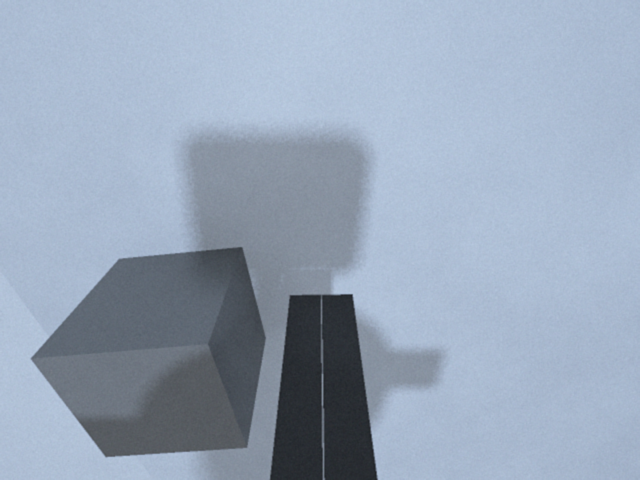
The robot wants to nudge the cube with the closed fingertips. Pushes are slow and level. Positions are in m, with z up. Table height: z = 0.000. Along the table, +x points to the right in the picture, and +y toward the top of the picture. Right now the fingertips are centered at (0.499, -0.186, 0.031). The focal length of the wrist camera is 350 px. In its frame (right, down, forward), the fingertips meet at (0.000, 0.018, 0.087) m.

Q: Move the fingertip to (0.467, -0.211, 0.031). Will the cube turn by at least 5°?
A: Yes.

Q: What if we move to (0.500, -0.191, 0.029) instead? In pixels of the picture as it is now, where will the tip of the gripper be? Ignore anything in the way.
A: (323, 322)
